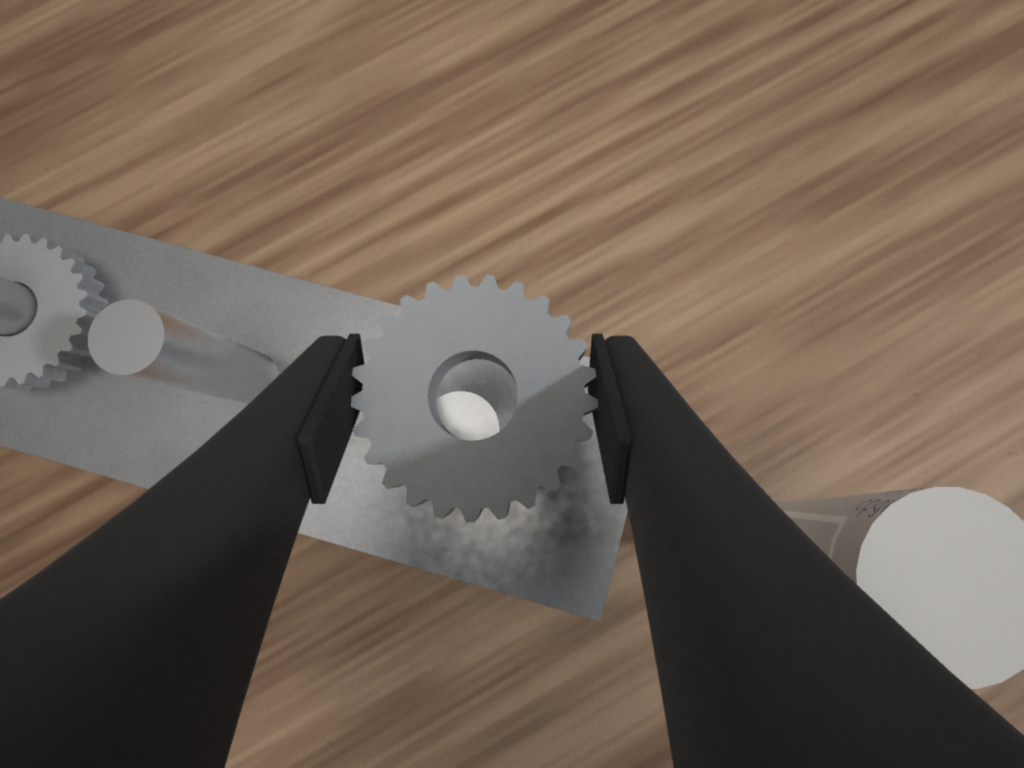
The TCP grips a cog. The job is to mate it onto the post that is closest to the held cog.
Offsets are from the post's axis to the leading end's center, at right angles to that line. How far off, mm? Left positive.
-3 mm
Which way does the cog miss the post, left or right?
right
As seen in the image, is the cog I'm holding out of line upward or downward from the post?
upward
